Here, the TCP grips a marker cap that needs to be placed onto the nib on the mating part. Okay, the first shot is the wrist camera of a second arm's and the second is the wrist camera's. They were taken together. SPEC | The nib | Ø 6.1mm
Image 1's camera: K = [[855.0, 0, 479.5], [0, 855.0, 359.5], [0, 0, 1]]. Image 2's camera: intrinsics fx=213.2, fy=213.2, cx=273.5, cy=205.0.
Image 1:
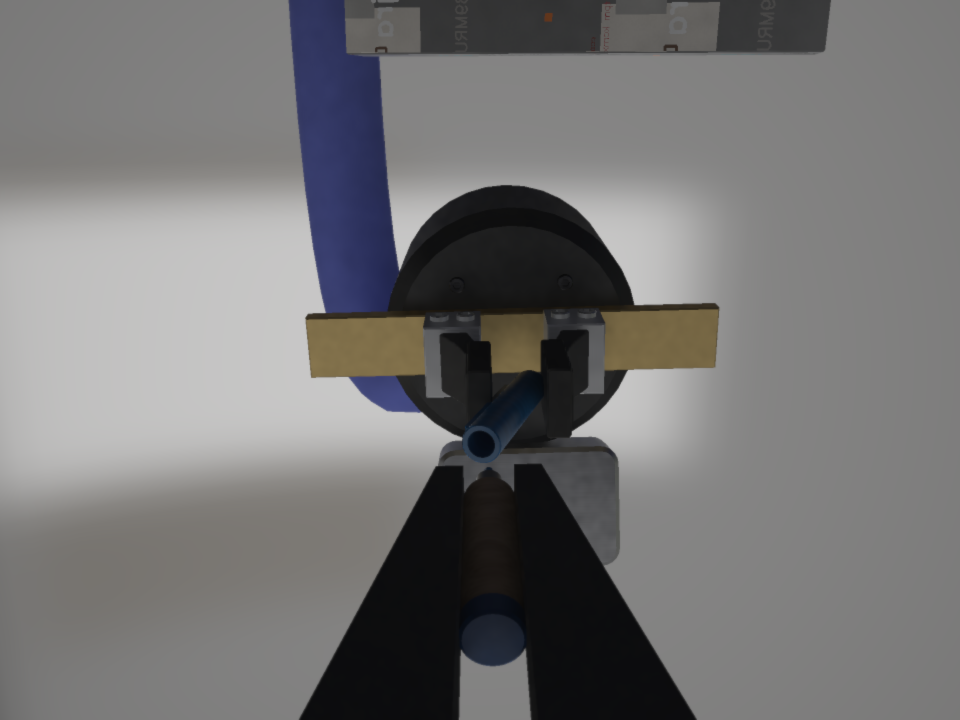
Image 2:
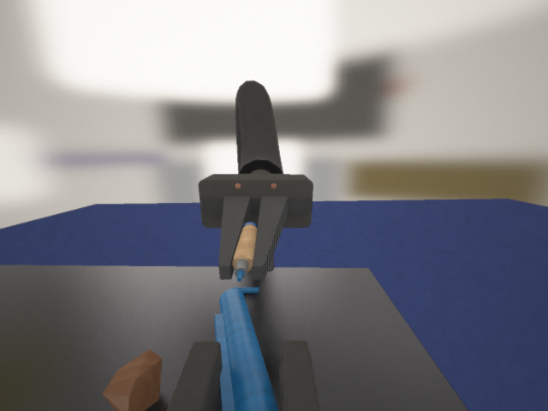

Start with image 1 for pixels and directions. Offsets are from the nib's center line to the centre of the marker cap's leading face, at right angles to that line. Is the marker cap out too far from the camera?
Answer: No

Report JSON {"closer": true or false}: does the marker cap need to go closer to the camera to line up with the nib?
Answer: {"closer": false}

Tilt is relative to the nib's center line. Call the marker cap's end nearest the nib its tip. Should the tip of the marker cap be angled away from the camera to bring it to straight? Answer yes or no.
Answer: yes

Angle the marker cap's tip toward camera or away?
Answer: away

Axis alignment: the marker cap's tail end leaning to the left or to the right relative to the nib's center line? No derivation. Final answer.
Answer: right

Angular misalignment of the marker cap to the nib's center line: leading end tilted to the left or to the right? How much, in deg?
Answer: 17° left

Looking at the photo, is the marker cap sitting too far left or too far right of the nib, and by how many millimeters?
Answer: Too far left, 1.6 mm
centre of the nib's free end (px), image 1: [488, 470]
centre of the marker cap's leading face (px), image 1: [481, 444]
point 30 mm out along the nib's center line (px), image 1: [487, 414]
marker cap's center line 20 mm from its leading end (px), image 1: [504, 416]
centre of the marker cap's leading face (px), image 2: [231, 299]
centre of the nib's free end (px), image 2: [239, 279]
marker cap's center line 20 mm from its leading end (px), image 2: [240, 338]
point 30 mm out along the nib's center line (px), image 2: [225, 342]
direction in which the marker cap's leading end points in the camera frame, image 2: [-0.31, -0.18, 0.93]
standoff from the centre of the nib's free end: 10.0 mm
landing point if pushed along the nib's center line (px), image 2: [235, 282]
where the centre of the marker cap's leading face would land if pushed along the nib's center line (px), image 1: [481, 464]

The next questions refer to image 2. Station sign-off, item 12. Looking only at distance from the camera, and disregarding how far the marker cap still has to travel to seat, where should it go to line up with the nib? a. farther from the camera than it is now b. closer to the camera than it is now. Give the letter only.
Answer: b
